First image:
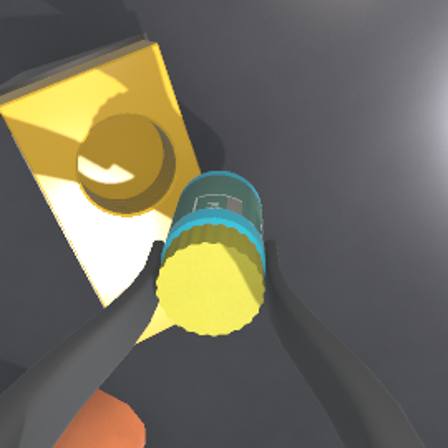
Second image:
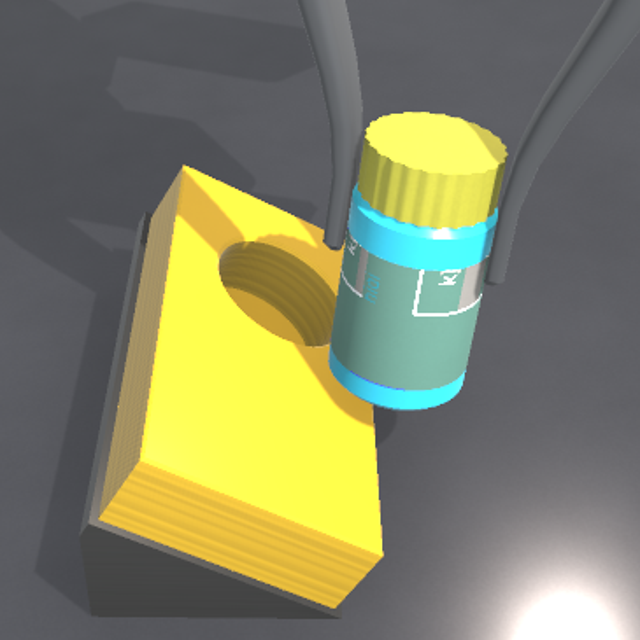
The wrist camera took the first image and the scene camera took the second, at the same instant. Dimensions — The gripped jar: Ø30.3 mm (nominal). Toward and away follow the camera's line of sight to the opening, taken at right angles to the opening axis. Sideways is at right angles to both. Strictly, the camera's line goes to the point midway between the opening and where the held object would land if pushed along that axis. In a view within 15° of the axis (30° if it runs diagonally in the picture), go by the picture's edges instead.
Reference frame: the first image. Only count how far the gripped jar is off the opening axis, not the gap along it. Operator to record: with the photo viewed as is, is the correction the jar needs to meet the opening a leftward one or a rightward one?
Leftward

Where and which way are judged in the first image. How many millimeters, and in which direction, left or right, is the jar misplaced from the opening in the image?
30.3 mm, right

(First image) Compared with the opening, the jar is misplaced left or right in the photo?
Right

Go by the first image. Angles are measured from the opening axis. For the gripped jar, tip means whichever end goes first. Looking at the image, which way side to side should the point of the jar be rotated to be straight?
Left

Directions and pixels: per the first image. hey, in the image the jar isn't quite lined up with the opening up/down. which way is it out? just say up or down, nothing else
down
